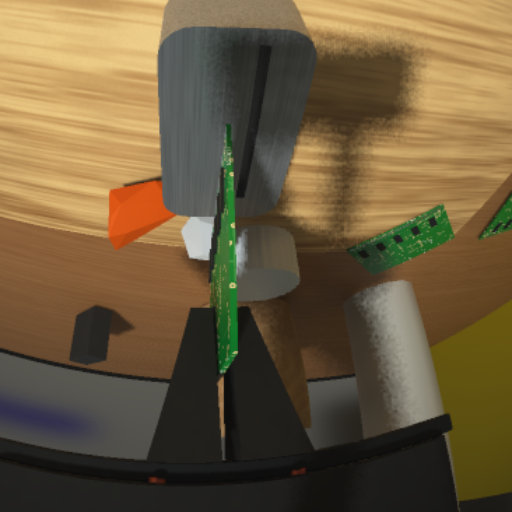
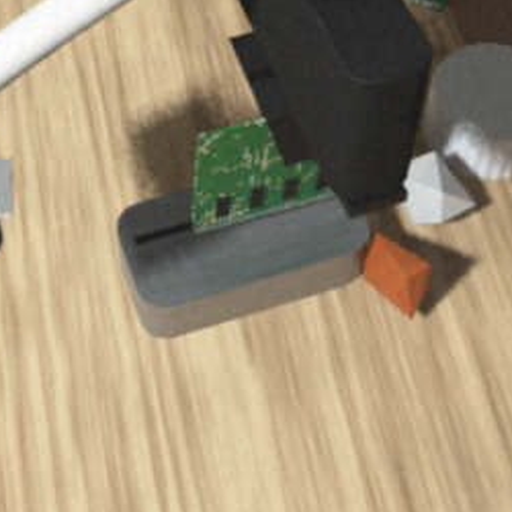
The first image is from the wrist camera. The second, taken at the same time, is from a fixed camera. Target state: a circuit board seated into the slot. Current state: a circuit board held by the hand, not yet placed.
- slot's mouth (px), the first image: (251, 135)
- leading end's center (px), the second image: (280, 208)
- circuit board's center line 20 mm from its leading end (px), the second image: (285, 182)
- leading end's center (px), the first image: (219, 193)
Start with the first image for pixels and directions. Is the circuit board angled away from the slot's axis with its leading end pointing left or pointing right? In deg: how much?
2° right
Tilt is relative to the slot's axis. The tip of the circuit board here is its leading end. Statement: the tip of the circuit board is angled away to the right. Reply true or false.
true
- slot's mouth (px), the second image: (224, 215)
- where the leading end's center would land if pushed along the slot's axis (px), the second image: (278, 223)
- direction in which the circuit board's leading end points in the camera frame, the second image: [-0.02, 0.57, 0.82]
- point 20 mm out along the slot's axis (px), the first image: (257, 178)
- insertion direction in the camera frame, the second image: [0.02, 0.58, 0.81]
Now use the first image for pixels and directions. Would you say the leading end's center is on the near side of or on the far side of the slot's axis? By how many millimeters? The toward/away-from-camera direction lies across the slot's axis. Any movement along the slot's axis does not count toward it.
17.9 mm to the far side
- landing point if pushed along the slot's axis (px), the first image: (218, 170)
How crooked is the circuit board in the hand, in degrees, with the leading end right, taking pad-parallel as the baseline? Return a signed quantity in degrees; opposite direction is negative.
3
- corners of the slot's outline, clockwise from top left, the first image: (259, 45), (272, 45), (244, 198), (235, 198)
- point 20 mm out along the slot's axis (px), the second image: (225, 189)
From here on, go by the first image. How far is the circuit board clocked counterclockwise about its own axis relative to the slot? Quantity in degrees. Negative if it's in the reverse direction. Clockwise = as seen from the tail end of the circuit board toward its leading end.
0
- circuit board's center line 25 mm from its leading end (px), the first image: (219, 252)
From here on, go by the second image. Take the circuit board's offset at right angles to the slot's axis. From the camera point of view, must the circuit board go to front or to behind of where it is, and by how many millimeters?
To behind, 1.7 mm
